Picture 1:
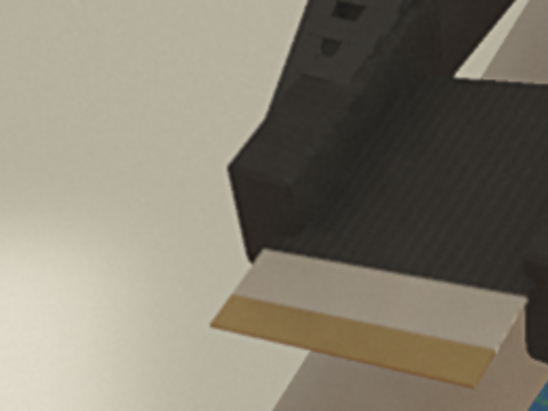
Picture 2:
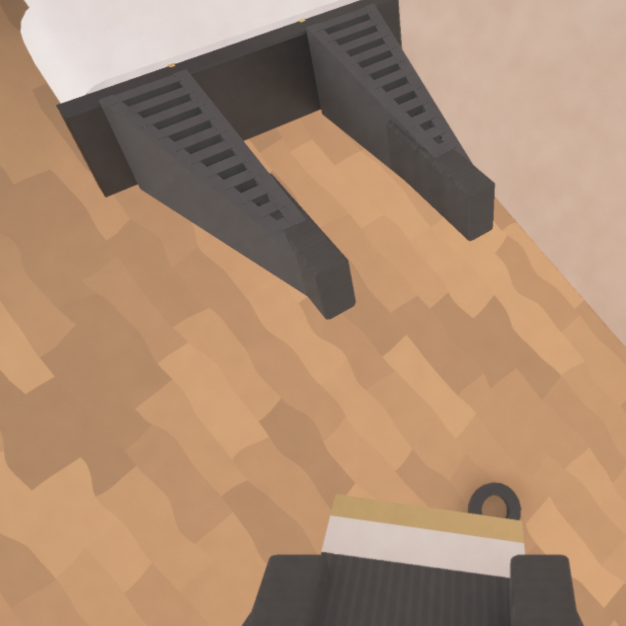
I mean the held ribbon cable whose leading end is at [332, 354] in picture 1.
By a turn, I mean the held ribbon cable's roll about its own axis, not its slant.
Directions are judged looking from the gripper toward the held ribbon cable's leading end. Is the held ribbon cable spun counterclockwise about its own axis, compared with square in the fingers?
no
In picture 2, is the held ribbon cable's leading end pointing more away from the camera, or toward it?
away
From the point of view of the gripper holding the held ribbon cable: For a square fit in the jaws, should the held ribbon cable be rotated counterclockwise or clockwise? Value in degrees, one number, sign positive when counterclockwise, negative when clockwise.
10.9
